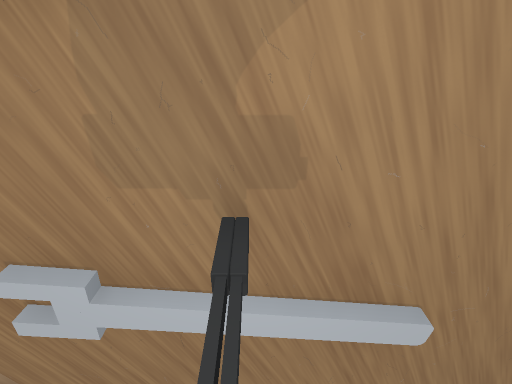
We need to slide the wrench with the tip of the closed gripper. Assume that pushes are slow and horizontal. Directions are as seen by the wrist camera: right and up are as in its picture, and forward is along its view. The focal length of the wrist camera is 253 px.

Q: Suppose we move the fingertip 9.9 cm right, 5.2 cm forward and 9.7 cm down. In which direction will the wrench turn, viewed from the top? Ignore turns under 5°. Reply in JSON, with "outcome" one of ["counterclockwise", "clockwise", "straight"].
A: {"outcome": "clockwise"}

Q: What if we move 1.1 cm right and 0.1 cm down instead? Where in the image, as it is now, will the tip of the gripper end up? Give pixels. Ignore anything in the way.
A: (255, 228)

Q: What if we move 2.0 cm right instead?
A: (270, 226)
